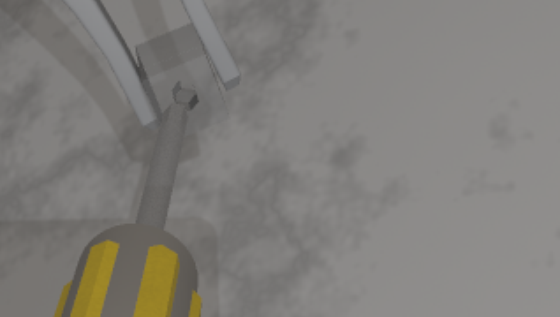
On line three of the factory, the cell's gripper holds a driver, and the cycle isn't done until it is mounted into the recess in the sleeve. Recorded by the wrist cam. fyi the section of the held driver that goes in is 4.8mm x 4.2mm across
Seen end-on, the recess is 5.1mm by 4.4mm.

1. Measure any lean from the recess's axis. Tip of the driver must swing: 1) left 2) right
1
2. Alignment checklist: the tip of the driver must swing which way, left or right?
left
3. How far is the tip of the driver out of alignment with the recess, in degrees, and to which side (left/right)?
10 degrees, right
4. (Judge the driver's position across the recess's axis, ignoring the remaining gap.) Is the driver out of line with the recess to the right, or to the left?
left
